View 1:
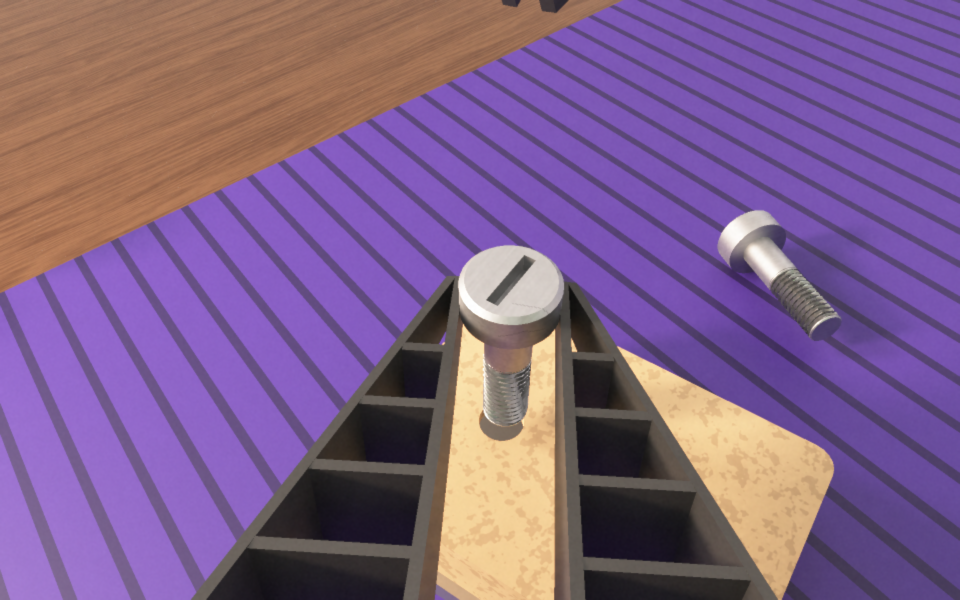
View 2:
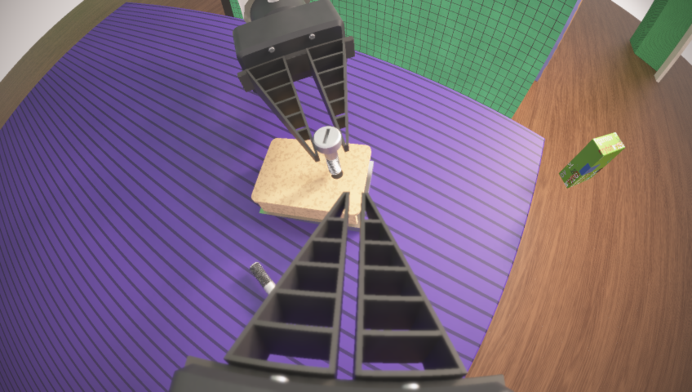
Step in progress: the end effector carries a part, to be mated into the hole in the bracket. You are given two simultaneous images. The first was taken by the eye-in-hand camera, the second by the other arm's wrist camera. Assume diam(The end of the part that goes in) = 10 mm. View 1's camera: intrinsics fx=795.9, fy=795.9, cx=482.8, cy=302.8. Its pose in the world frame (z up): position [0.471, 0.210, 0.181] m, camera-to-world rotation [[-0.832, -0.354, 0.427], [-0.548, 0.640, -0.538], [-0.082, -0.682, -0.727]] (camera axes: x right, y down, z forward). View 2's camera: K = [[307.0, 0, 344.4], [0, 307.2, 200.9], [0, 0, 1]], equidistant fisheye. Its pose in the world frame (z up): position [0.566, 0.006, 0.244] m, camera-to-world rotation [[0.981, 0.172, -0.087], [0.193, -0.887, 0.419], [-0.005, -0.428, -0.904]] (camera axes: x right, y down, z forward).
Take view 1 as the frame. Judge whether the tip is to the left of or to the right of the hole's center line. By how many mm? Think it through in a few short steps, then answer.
Tip at [505, 408], hole at [501, 421]
Gap along the axis ≈ 5.8 mm
Pushed straight in, it lands at [504, 422]
Its miss has a component of 3.0 px right
Scale that way ≈ 4.43 px/mm
Offset = 3.0 / 4.43 = 0.7 mm
Answer: 0.7 mm right

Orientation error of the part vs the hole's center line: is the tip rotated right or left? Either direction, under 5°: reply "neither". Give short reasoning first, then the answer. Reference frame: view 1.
Tip at [505, 408]
30 mm back along its center line: [509, 323]
If it were straight, that would be at [509, 323]
The difference has a component of 0.5 px left
At about 5.23 px/mm, that's 0.5 / 5.23 = 0.1 mm
Its back end leans asin(0.1 / 30) = 0° that way
Answer: neither
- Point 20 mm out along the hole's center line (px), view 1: [504, 370]
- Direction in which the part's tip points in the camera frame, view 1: [0.00, 0.64, 0.77]
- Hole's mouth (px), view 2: [336, 173]
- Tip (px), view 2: [335, 169]
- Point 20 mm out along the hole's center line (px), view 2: [333, 159]
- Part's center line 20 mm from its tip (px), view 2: [331, 155]
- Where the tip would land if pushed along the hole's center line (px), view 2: [336, 173]
